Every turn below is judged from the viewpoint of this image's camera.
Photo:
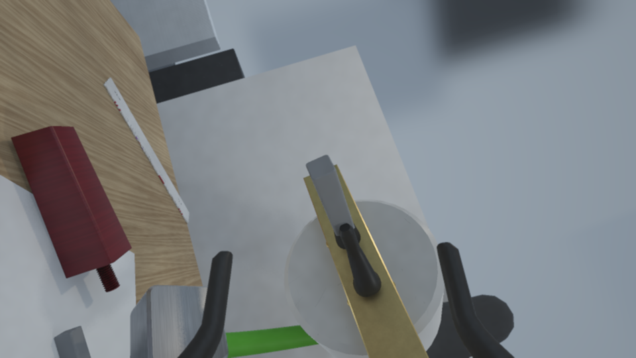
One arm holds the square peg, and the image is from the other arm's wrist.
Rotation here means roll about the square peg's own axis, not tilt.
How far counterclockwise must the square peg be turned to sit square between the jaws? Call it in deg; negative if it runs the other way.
-2
